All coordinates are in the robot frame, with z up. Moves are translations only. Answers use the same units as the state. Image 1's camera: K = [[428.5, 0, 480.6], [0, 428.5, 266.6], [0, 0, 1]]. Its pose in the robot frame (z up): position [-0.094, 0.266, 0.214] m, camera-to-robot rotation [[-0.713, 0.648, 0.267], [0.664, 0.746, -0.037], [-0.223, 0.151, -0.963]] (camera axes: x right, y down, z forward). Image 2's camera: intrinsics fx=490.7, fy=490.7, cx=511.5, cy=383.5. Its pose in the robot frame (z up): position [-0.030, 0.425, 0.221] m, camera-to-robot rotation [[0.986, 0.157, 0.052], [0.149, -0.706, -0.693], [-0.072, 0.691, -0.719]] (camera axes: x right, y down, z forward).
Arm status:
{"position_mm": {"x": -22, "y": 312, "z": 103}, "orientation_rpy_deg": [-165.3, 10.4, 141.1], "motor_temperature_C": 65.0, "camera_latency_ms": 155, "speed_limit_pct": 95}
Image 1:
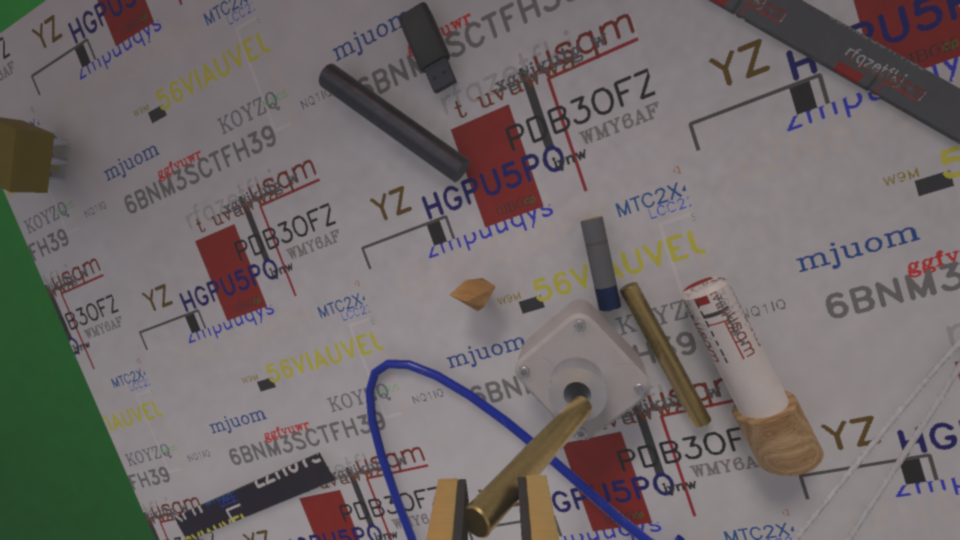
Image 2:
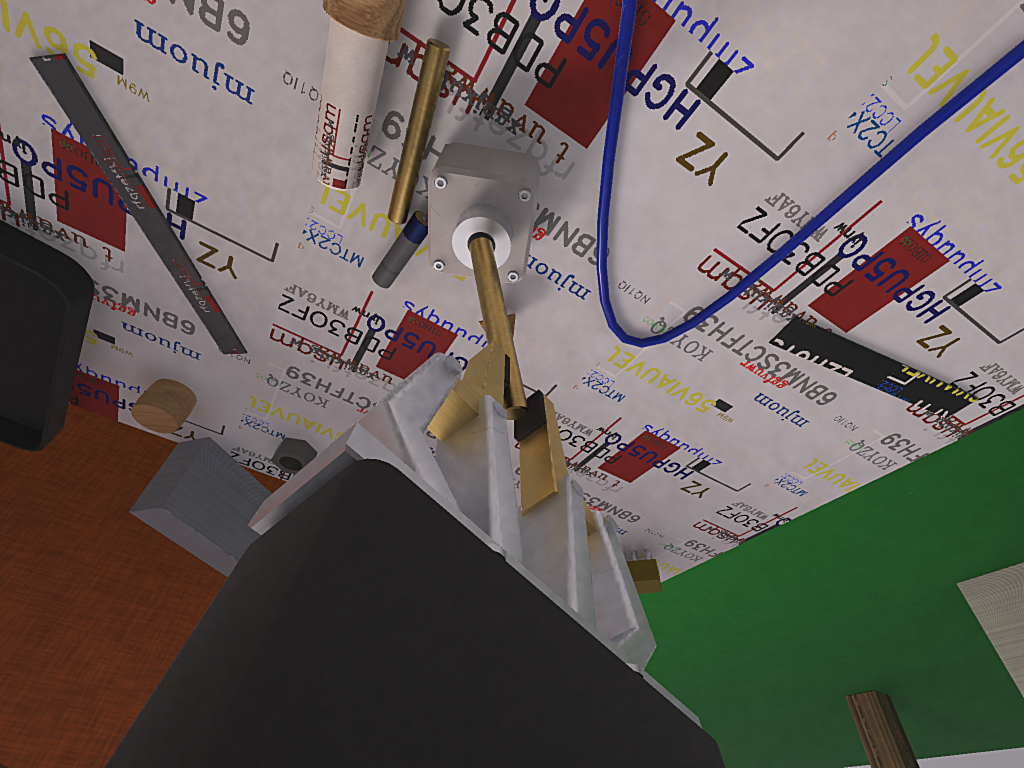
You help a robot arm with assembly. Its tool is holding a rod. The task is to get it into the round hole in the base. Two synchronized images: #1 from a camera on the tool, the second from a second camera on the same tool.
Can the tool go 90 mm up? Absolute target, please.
{"x": -22, "y": 312, "z": 193}
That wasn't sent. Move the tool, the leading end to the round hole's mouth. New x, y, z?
{"x": -22, "y": 309, "z": 98}
